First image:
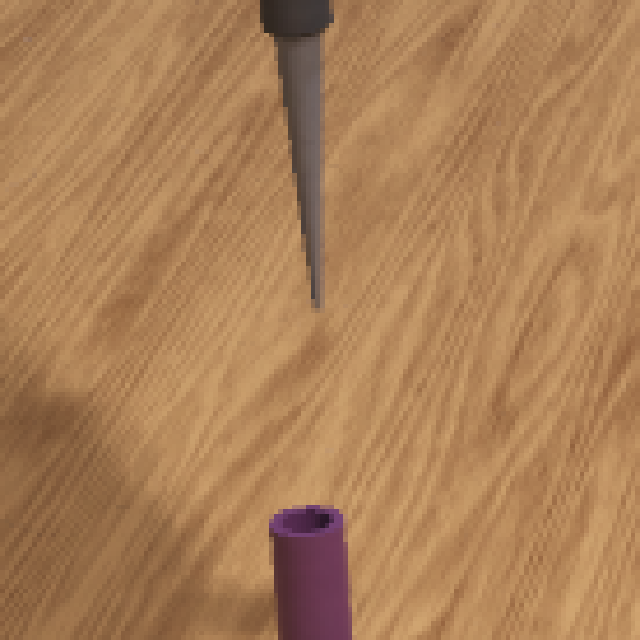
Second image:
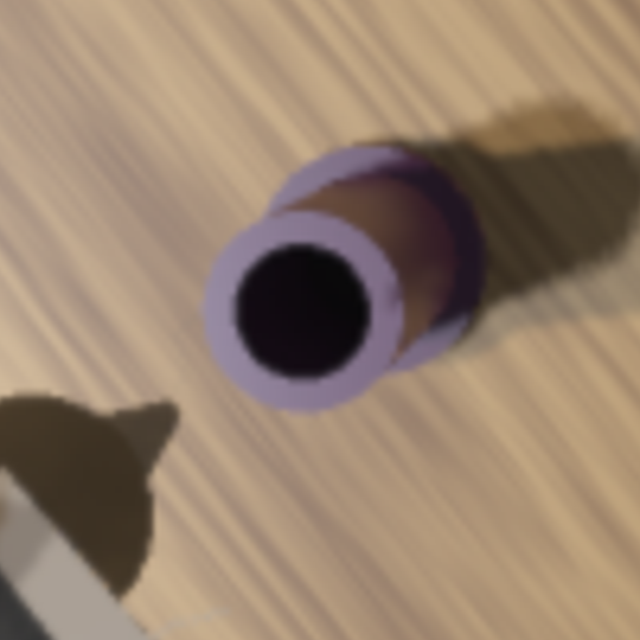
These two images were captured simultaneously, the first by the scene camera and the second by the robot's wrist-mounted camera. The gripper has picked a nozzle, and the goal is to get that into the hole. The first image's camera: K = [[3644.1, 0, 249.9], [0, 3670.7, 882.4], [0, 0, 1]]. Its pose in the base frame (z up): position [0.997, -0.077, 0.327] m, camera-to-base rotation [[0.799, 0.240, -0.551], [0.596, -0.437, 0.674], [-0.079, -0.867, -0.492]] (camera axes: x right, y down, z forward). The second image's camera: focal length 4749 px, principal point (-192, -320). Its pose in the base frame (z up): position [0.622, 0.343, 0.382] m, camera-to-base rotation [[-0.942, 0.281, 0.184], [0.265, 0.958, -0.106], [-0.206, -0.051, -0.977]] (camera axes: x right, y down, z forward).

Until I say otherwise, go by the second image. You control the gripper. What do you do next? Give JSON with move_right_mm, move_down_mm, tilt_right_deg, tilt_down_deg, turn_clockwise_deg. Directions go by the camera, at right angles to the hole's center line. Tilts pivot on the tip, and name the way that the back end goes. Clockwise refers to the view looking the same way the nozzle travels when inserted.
{"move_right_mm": 3.6, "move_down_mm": -2.8, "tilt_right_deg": 0, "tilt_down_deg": 0, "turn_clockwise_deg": 0}
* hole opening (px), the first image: (306, 521)
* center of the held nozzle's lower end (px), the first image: (318, 309)
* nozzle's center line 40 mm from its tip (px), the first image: (300, 62)
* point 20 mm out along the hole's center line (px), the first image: (298, 407)
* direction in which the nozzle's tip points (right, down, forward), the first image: [0.08, 0.87, 0.49]
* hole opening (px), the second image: (302, 311)
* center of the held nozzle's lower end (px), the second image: (167, 414)
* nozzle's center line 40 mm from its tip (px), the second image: (54, 499)
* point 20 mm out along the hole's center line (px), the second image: (266, 338)
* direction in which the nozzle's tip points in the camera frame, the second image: [0.21, 0.05, 0.98]
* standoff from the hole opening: 37 mm
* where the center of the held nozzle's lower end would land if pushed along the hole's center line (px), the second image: (244, 355)
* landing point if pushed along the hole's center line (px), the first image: (333, 522)
